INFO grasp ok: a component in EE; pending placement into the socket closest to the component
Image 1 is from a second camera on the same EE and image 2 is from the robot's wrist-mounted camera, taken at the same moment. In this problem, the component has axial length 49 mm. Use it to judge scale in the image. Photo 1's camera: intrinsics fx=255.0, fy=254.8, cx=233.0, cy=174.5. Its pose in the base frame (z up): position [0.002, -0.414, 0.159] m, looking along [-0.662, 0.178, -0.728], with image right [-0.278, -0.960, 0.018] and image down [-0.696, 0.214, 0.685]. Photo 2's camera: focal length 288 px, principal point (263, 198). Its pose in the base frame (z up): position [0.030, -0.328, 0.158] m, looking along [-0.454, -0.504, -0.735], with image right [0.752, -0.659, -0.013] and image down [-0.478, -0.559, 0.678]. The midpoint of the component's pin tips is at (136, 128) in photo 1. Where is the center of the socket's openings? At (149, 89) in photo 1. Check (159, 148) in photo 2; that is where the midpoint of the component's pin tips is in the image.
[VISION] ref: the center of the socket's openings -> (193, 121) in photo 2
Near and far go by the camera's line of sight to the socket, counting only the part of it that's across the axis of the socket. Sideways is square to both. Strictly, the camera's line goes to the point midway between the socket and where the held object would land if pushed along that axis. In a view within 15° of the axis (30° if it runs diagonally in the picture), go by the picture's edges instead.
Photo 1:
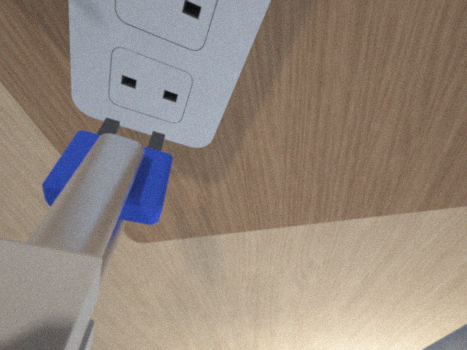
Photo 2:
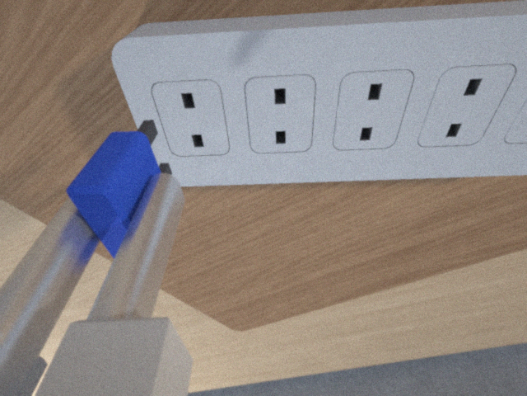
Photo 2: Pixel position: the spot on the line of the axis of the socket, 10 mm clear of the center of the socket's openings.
(189, 132)
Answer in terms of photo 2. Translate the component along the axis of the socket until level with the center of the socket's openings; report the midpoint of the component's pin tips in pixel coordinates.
(172, 123)
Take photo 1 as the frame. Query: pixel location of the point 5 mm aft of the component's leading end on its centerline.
(134, 134)
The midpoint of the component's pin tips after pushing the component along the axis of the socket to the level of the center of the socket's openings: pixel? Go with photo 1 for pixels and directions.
(146, 106)
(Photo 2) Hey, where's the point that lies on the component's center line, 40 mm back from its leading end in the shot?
(124, 214)
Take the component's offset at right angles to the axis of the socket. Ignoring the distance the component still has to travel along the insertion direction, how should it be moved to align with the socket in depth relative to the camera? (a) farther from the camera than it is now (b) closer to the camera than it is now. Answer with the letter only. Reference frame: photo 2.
b
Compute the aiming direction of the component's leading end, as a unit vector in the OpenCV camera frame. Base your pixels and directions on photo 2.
[0.04, -0.70, 0.72]
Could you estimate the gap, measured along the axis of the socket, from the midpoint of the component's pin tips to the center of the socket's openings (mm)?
22.9 mm
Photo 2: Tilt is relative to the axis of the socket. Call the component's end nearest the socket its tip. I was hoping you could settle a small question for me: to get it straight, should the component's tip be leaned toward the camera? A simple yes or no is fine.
No
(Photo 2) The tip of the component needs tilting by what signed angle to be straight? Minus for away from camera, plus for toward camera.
-2°
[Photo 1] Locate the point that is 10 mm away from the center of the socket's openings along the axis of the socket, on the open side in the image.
(145, 97)
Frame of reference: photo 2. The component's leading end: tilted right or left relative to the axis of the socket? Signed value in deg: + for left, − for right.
-1
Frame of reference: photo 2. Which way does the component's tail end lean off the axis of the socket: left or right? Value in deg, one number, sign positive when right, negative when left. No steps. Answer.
-1
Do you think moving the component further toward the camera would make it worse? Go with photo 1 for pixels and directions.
No
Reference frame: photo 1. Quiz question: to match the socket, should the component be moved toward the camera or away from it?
Toward it
